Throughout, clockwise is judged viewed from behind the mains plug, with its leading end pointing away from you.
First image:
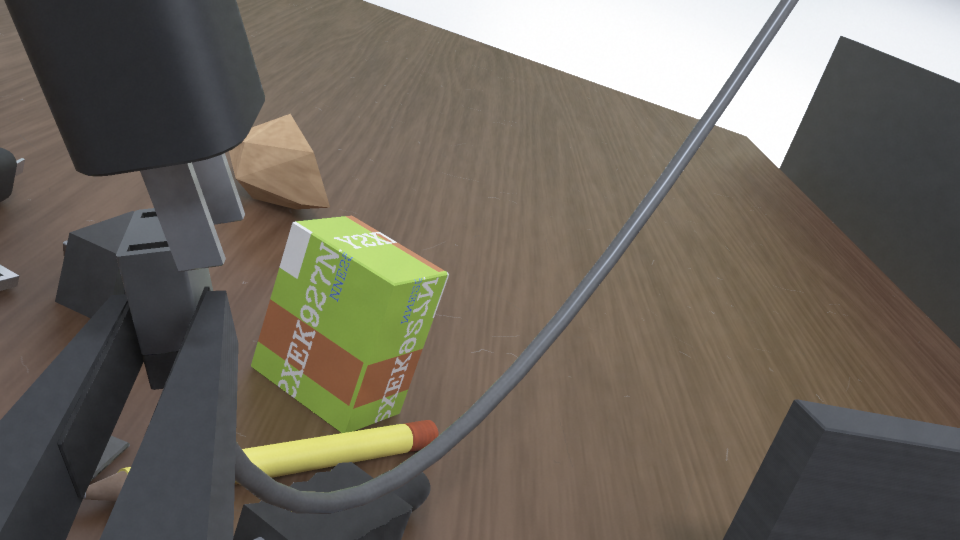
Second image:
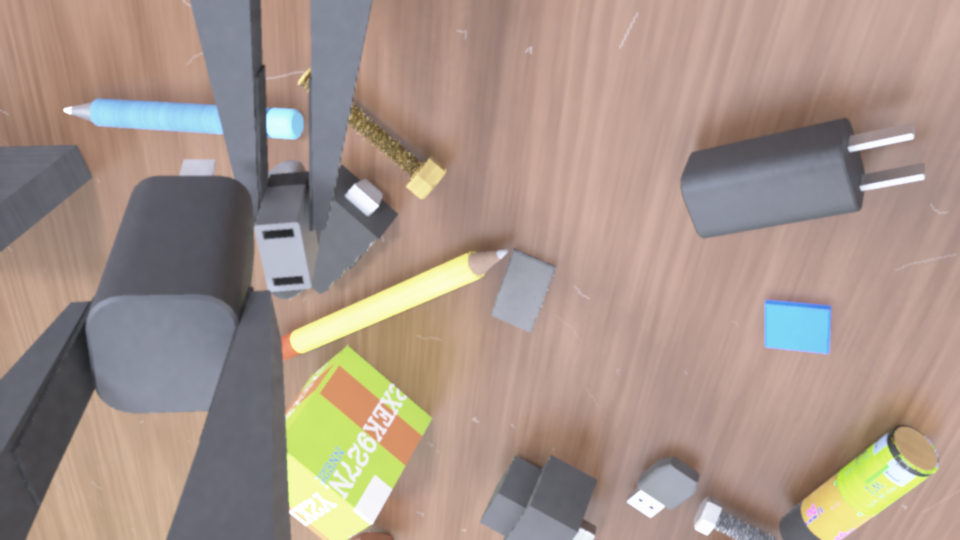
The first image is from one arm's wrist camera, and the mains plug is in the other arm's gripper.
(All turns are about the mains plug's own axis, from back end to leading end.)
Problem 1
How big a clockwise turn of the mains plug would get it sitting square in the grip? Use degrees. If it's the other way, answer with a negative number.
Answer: -8

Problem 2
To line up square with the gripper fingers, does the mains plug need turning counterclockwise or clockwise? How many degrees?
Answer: 8° counterclockwise
